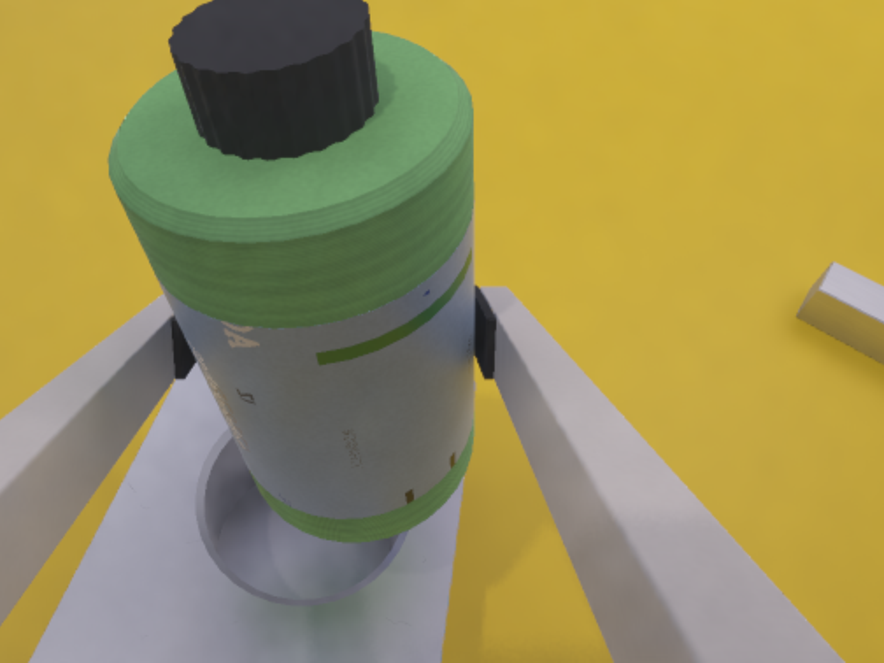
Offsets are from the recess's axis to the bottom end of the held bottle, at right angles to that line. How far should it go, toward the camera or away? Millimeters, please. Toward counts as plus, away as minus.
-2.8 mm

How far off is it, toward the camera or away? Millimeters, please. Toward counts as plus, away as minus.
+2.8 mm

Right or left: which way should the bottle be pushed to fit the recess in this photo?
It should be pushed to the left.

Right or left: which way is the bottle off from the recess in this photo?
It's off to the right.

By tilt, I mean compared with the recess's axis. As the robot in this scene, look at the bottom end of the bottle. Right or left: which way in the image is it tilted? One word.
right

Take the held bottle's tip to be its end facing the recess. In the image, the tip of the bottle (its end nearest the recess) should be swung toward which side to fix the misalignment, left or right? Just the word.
left
